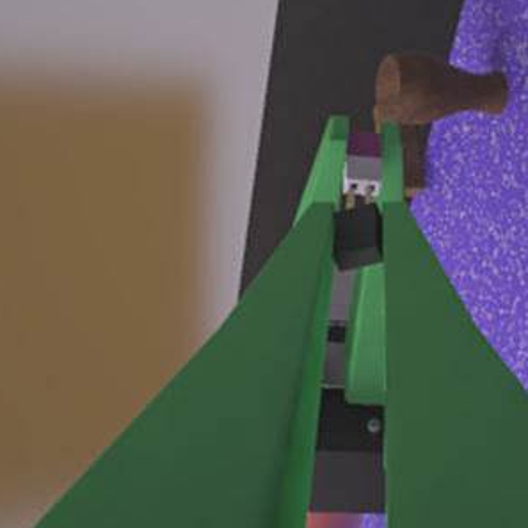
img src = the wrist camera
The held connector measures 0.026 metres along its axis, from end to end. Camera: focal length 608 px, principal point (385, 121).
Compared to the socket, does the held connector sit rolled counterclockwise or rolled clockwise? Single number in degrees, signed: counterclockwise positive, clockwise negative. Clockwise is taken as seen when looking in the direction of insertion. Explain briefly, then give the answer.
Across its tip, its midline runs from (348, 192) to (371, 186)
Matched to the socket, that would run from (348, 188) to (372, 190)
So it's rolled about 26° counterclockwise
Answer: 26
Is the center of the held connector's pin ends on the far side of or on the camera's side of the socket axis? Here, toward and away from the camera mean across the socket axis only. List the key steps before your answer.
Tip at (360, 189), socket at (363, 187)
Gap along the axis ≈ 10.7 mm
Pushed straight in, it lands at (360, 166)
Its miss has a component of 20.9 px towards the camera
Scale that way ≈ 2.76 px/mm
Offset = 20.9 / 2.76 = 7.6 mm
Answer: camera's side
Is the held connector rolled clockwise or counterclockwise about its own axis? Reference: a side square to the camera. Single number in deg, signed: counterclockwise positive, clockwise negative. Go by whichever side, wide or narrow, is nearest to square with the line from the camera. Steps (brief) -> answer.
Across its tip, its midline runs from (348, 192) to (371, 186)
Square to the camera, that would run from (348, 189) to (372, 190)
So it's rolled about 21° counterclockwise
Answer: 21
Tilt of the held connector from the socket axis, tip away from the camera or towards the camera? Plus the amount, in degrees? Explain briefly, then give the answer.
If it were straight, the held connector would be seen about 38° from end-on
It's seen about 38° from end-on
Its rear end leans 38 - 38 = 0°
Answer: 0°
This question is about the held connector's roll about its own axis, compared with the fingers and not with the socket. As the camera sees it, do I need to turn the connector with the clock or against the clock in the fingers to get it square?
with
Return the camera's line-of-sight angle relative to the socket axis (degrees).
38°
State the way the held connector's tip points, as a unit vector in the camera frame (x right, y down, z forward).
[-0.01, -0.52, 0.85]
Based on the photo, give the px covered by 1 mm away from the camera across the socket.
2.7
